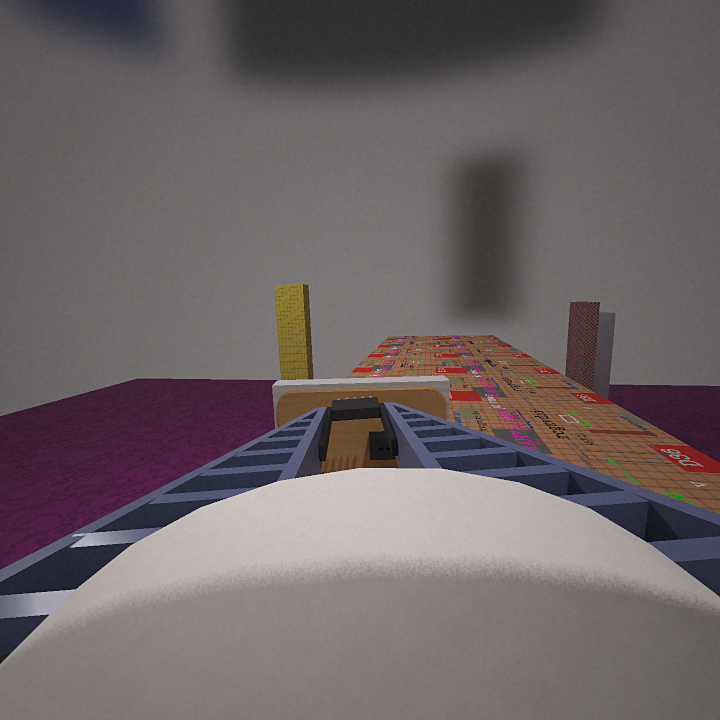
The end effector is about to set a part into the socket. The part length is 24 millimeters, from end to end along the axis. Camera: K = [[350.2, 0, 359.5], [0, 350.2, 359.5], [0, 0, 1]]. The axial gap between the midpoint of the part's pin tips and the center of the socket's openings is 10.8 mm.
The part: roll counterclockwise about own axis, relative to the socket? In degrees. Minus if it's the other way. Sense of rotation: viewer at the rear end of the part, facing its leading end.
2

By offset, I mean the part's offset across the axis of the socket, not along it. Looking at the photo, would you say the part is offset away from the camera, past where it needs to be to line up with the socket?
No

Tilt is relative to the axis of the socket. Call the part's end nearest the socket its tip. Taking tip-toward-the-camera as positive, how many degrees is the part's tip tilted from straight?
-2 degrees

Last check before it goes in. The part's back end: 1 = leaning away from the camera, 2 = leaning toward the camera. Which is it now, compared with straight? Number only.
2

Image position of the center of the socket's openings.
(395, 449)

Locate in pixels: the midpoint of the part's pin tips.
(354, 398)

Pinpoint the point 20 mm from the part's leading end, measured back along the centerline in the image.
(355, 410)

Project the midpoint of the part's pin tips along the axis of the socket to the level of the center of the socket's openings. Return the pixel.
(355, 392)

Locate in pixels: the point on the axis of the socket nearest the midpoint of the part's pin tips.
(397, 459)

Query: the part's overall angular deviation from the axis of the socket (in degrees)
3 deg
